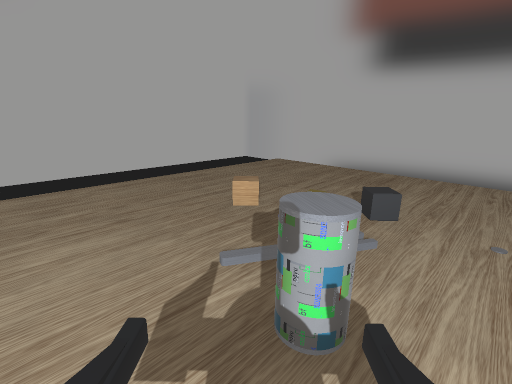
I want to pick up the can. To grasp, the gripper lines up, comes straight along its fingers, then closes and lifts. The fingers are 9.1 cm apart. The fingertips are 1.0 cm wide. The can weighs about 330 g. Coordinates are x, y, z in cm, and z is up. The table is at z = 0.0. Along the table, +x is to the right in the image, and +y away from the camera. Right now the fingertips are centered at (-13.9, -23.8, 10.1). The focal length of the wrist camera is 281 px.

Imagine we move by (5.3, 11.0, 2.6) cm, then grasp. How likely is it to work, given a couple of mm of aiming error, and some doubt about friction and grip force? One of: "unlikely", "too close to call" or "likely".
too close to call
